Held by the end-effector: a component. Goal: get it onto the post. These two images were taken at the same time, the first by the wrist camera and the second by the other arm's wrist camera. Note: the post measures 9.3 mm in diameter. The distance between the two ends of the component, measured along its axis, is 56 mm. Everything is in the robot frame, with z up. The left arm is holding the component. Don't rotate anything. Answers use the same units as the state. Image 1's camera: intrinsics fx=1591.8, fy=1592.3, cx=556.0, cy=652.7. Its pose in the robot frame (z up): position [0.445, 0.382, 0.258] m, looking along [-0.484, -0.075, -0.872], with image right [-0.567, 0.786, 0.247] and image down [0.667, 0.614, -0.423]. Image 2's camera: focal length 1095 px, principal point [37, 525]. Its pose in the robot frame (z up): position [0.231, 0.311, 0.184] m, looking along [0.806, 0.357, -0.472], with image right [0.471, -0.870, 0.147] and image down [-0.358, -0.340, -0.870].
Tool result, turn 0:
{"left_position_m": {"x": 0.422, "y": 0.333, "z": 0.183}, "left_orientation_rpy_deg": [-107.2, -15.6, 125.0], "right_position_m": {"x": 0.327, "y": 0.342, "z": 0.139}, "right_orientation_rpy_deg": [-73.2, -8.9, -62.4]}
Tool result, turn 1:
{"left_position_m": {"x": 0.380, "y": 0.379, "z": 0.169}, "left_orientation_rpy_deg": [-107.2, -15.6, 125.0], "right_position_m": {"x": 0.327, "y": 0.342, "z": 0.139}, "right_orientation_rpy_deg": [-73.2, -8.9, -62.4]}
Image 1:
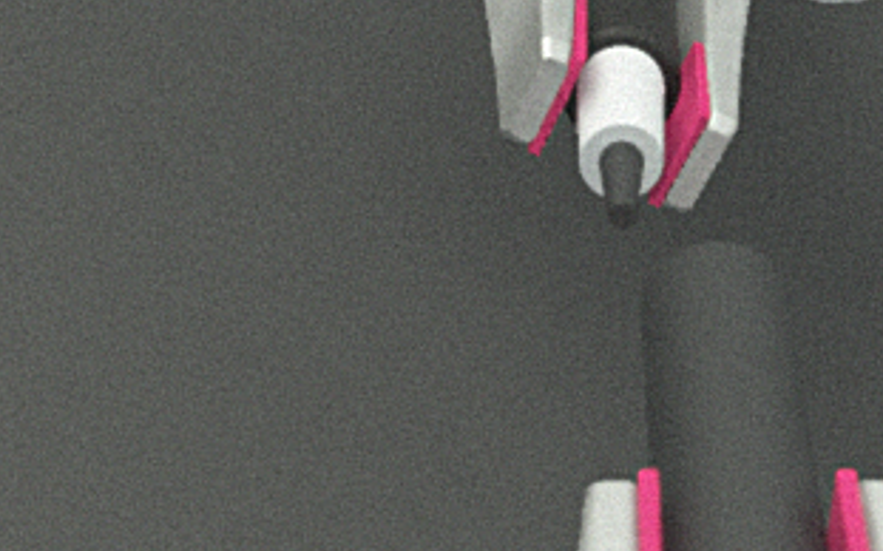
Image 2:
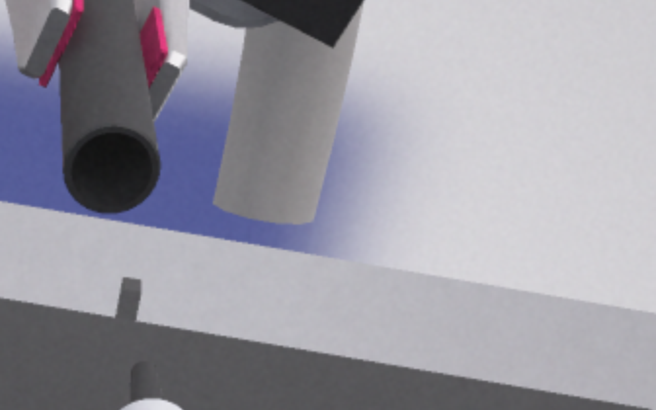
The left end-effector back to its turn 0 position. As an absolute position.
{"x": 0.422, "y": 0.333, "z": 0.183}

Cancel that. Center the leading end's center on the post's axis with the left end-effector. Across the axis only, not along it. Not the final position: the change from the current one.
{"x": 0.005, "y": -0.003, "z": -0.009}

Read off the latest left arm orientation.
[-107.2, -15.6, 125.0]

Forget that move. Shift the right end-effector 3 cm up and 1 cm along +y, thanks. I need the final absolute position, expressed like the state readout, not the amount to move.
{"x": 0.327, "y": 0.352, "z": 0.169}
